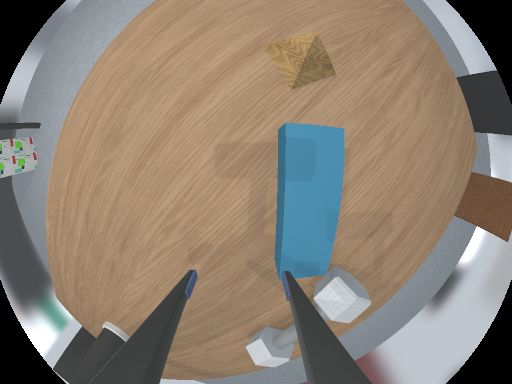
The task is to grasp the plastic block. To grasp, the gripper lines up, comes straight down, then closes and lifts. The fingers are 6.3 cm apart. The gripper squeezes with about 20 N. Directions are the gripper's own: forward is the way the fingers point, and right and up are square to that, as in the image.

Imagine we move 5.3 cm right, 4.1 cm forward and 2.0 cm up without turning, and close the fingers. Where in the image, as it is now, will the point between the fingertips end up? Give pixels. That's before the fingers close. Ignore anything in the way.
[299, 226]

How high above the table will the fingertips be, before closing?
1.1 cm

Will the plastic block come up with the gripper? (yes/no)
yes

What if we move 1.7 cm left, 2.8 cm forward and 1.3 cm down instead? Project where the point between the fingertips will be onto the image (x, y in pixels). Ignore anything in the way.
[222, 265]

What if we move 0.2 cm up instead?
[238, 273]

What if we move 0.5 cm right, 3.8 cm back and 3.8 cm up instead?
[240, 267]

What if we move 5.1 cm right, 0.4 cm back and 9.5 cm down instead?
[292, 336]

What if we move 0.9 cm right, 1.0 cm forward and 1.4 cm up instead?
[250, 252]

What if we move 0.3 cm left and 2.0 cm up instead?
[233, 253]

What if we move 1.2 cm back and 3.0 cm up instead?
[234, 250]
